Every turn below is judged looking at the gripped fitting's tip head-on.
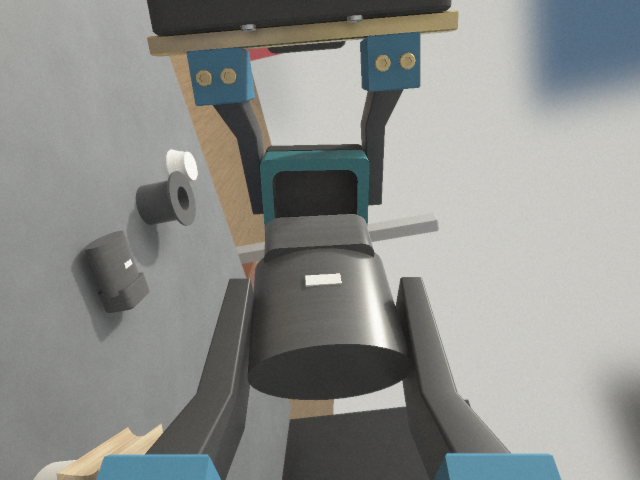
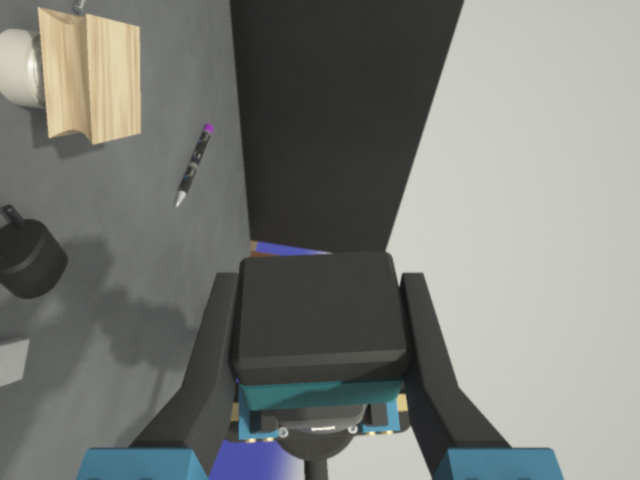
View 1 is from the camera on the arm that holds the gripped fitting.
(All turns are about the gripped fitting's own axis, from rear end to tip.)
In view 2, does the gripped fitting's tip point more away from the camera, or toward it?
Toward
